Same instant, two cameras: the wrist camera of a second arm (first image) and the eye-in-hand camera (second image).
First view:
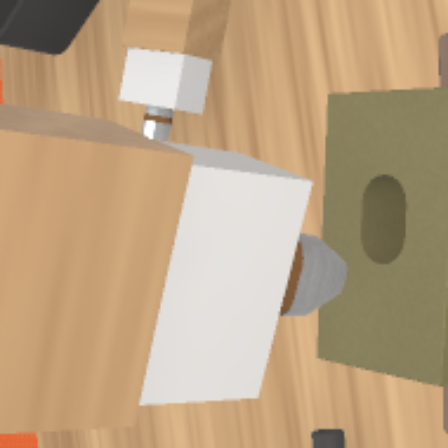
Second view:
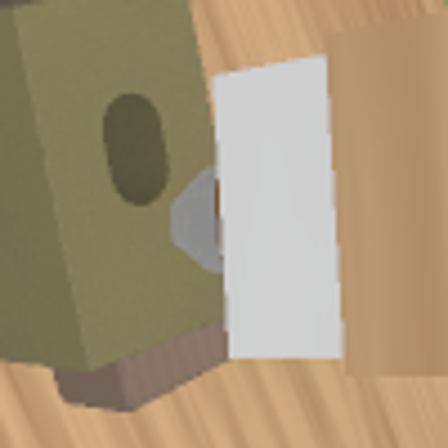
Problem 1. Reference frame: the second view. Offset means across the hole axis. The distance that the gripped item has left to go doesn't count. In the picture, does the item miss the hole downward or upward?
It misses downward in the picture.
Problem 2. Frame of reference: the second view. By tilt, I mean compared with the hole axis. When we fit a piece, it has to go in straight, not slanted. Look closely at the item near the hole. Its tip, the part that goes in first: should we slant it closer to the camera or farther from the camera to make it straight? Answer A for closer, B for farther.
A
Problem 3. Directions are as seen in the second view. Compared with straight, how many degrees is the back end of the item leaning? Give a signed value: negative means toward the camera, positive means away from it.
-2°
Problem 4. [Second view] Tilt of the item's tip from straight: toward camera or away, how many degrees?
Away, 2°
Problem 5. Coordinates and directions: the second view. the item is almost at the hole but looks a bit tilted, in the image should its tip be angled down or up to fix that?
its tip should be angled up.
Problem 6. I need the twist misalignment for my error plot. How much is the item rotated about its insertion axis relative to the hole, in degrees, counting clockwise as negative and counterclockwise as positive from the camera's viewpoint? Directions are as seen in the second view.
-13°
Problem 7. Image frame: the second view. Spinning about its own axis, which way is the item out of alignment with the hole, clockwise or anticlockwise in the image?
It's out clockwise.
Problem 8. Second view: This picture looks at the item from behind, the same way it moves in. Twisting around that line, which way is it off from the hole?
Clockwise.
